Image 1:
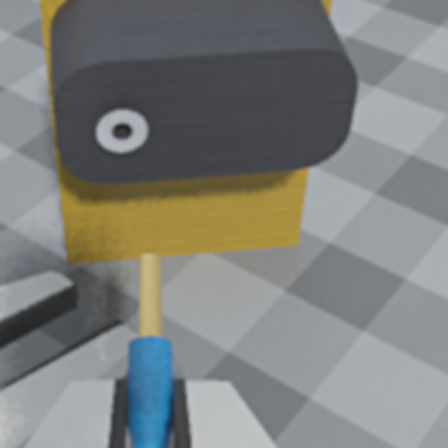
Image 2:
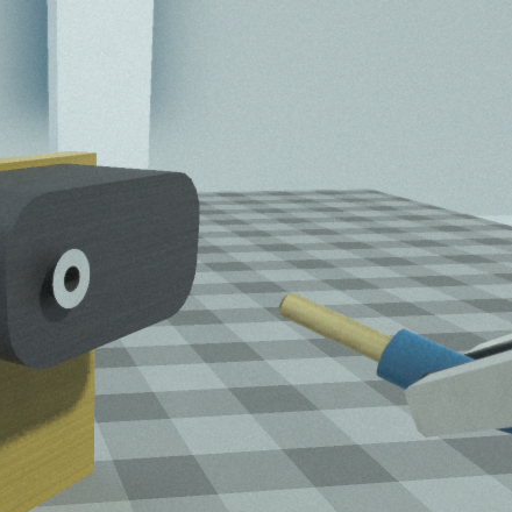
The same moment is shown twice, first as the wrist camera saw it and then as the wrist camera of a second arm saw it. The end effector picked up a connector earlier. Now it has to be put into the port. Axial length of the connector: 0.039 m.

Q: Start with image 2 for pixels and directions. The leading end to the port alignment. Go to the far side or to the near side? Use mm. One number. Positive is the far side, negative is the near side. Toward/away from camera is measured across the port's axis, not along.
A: -1

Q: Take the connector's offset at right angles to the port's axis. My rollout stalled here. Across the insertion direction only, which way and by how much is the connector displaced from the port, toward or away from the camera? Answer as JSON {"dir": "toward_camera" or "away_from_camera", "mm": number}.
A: {"dir": "away_from_camera", "mm": 1}

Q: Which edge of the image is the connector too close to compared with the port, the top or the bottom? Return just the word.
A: top

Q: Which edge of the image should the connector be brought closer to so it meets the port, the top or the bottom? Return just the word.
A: bottom

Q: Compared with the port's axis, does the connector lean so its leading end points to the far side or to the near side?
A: Far side
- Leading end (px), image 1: [150, 256]
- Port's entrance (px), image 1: [122, 131]
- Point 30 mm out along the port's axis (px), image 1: [135, 226]
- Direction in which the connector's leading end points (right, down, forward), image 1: [0.00, -0.84, 0.54]
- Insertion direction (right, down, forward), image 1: [-0.11, -0.69, 0.71]
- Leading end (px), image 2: [284, 303]
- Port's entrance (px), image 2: [71, 278]
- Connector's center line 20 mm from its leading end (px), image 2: [404, 359]
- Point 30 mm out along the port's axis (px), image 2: [218, 305]
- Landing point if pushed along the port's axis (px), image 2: [77, 267]
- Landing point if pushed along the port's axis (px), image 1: [129, 124]
